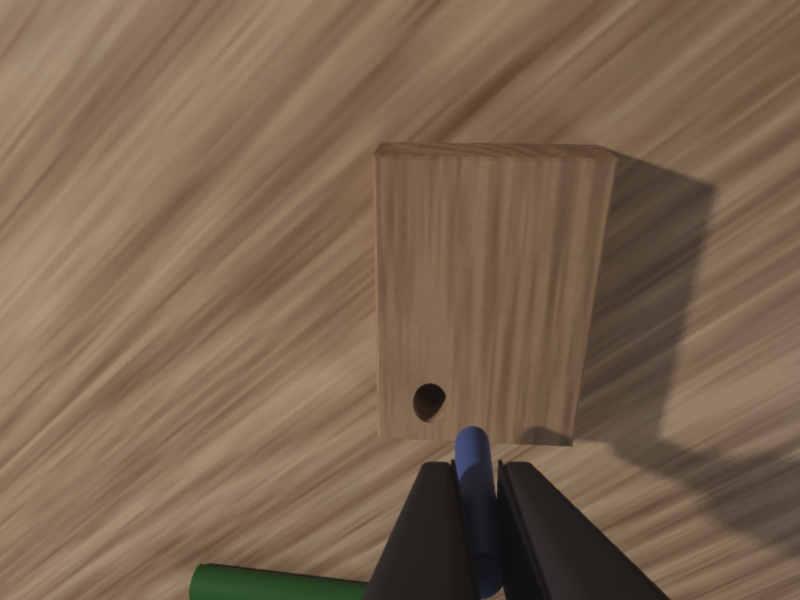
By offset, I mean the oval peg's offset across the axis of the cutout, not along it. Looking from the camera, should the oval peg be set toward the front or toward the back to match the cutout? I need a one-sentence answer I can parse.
It should be set toward the front.

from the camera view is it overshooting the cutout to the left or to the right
to the right

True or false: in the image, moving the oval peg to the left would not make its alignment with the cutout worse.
True
